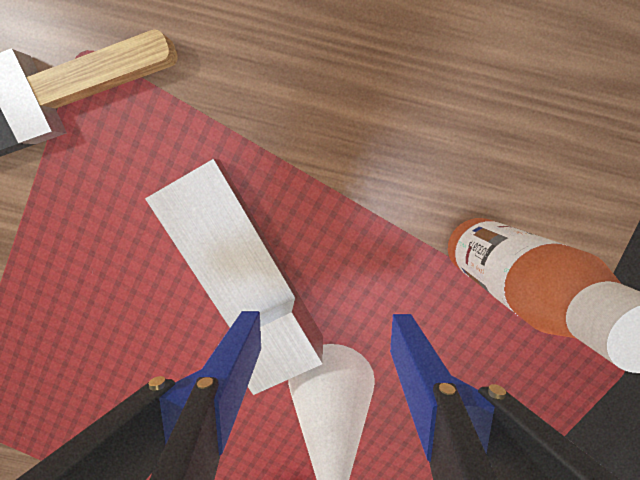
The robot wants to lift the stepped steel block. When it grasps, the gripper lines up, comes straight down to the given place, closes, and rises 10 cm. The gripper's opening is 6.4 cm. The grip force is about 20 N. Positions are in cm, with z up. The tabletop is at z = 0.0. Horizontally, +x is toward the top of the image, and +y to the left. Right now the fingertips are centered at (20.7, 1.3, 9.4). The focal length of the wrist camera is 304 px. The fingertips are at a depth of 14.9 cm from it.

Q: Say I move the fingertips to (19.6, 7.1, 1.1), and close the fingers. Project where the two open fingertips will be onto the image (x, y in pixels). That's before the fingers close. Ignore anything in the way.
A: (209, 286) and (292, 287)

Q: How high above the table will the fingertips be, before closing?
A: 1.1 cm

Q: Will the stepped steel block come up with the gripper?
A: No.

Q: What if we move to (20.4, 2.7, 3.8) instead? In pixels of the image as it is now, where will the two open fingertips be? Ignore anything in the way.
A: (258, 290) and (353, 292)

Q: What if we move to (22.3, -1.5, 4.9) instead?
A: (319, 269) and (423, 271)
